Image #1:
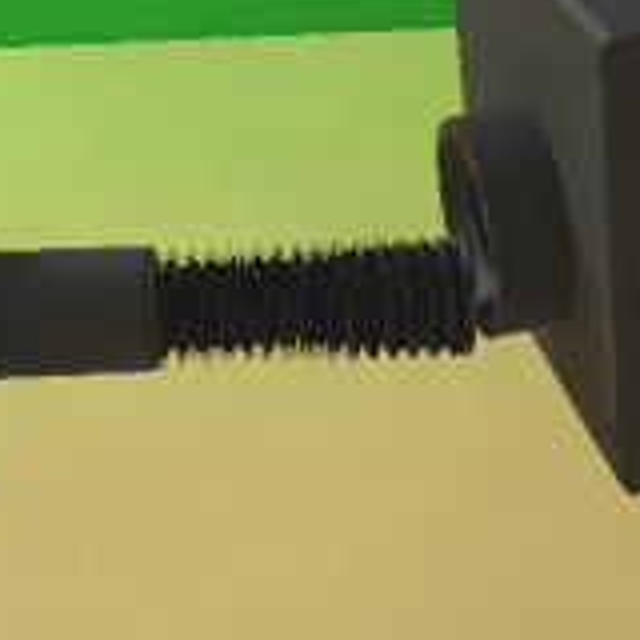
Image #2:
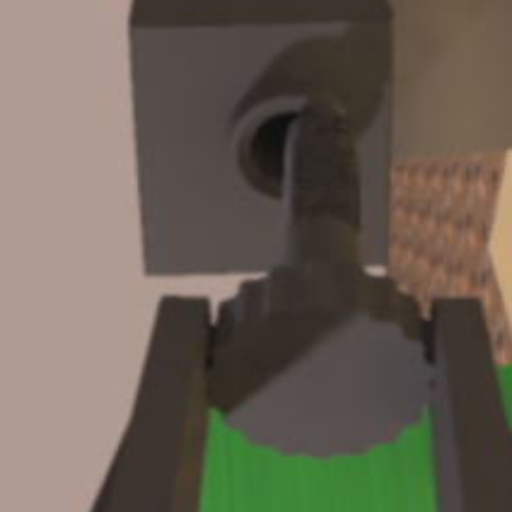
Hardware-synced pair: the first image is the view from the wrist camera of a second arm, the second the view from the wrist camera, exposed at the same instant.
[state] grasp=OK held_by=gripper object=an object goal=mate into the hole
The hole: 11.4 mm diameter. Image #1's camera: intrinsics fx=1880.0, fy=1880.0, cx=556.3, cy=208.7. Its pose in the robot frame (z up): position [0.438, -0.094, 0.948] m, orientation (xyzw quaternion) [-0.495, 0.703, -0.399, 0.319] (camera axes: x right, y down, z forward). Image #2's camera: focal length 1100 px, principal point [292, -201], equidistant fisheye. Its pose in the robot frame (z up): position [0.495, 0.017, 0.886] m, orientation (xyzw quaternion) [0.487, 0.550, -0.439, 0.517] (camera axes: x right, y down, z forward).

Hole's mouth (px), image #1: [466, 228]
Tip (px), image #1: [468, 295]
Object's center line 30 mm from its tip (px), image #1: [77, 311]
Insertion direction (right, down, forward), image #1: [0.95, -0.19, 0.24]
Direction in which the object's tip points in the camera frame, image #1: [0.98, -0.03, 0.18]
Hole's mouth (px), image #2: [291, 153]
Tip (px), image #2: [322, 136]
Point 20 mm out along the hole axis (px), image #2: [304, 223]
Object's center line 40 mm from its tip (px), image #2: [320, 333]
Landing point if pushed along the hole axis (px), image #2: [321, 133]
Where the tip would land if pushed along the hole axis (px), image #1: [480, 293]

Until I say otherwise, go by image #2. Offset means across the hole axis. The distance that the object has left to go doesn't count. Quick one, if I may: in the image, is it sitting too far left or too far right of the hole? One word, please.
right

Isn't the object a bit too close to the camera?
Yes

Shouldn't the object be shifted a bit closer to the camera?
No

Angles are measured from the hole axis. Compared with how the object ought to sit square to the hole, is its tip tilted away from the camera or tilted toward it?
Toward it

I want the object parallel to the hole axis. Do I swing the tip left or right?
Left

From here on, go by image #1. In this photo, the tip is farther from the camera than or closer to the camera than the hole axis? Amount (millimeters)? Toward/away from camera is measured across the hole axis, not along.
0 mm

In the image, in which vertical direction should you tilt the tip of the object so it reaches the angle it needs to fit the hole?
Up

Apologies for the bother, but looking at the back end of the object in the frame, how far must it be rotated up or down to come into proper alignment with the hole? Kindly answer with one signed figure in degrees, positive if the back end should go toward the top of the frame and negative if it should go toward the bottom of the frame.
-9.4°
